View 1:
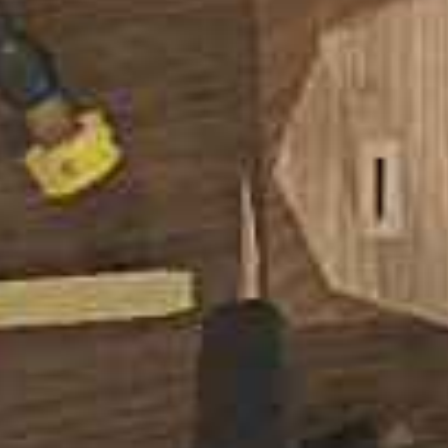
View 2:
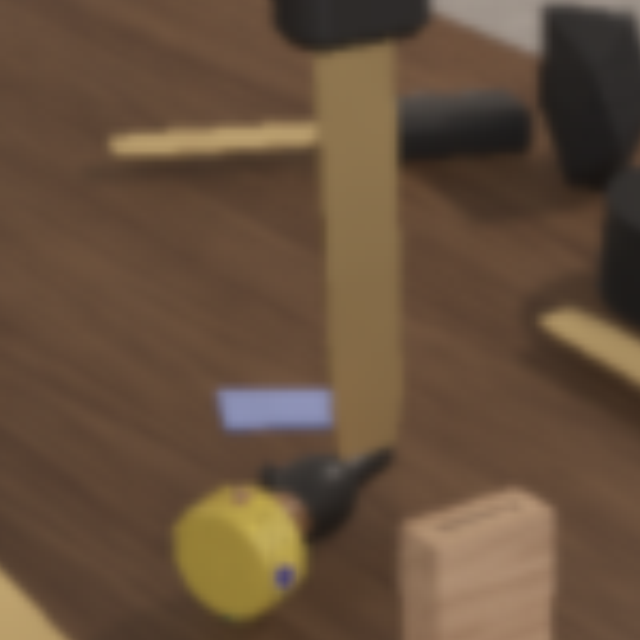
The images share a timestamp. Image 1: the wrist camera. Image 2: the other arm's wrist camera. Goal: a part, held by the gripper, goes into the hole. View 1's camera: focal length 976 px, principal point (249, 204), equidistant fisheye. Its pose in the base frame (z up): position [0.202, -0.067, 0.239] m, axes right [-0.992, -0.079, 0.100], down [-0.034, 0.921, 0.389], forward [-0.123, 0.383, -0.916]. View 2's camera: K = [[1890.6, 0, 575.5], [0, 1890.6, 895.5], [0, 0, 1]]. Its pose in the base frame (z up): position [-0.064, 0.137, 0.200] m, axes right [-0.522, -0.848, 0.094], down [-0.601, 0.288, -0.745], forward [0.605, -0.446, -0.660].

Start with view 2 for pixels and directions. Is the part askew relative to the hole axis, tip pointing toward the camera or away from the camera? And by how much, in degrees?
0 deg
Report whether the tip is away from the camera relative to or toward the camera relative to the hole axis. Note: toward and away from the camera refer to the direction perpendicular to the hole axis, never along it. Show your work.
View 2: tip at (368, 451), hole at (477, 516)
View 1: tip at (249, 201), hole at (379, 189)
Let g be the gap along the axis, d the offset away from view 2's camera, and s the offset to the right in view 2
s ≈ -16.6 mm
In view 2 it looks 10.0 mm out along the axis: 0.9 g + 0.43 d + 0.01 s = 10.0
In view 1 it looks -6.0 mm out along the axis: 0.4 g - 0.72 d - 0.57 s = -6.0
Solving: g = 0.8 mm, d = 21.9 mm
=> away
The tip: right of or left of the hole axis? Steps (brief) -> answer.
Tip at (368, 451), hole at (477, 516)
Gap along the axis ≈ 0.8 mm
Pushed straight in, it lands at (368, 456)
Its miss has a component of 107.8 px left
Scale that way ≈ 6.49 px/mm
Offset = 107.8 / 6.49 = 16.6 mm
=> left
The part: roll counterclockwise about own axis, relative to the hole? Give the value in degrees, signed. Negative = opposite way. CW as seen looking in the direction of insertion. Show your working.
Across its tip, its midline runs from (342, 460) to (394, 442)
Matched to the hole, that would run from (340, 459) to (395, 443)
So it's rolled about 5° counterclockwise
=> 5
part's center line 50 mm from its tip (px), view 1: (249, 321)
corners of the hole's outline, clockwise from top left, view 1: (375, 157), (385, 157), (384, 220), (374, 221)
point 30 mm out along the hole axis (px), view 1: (399, 252)
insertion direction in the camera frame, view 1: [0.00, -0.40, 0.92]
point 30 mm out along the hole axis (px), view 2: (477, 321)
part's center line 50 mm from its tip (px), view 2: (356, 122)
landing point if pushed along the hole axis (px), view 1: (249, 199)
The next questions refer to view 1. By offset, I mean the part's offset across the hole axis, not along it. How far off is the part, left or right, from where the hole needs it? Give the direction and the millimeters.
27.4 mm left
